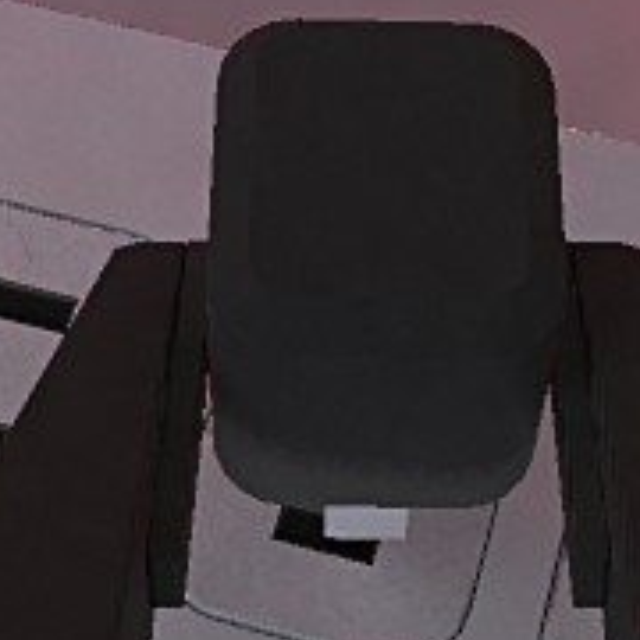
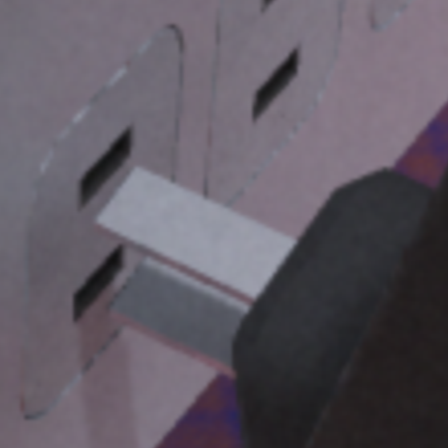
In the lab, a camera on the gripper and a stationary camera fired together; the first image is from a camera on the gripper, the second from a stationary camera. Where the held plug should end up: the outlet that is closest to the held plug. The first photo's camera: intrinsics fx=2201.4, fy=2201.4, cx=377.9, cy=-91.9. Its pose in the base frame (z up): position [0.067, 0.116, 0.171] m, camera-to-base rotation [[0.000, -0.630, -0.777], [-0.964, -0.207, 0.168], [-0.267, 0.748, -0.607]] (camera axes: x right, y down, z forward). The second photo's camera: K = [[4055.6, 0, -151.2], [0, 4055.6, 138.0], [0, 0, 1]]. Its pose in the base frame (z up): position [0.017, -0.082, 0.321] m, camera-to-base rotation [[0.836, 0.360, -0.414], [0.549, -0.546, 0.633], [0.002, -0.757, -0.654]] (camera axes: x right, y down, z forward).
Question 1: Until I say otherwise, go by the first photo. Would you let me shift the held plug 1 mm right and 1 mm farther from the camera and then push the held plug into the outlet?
Not yet. That move goes the wrong way. Tilt the held plug's back end 2° left, pivoting on its tip. Twist it 15° clockwise, as seen from its back end. Shift the held plug 1 mm left and 1 mm farther from the camera. Then slide it straight in.
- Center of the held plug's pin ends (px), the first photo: (364, 456)
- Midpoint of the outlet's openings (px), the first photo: (349, 460)
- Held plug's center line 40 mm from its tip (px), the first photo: (385, 193)
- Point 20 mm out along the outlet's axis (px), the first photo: (347, 344)
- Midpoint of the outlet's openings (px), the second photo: (102, 224)
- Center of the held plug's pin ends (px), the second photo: (119, 241)
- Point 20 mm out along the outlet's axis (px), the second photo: (315, 316)
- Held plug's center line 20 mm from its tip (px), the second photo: (329, 341)
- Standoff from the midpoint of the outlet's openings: 2 mm
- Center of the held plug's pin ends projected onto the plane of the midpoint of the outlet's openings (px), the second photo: (93, 230)
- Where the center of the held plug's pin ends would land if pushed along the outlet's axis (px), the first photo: (365, 469)

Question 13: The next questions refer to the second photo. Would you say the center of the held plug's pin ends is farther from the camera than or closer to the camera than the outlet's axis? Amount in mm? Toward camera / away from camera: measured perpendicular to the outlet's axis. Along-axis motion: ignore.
Closer, 1 mm
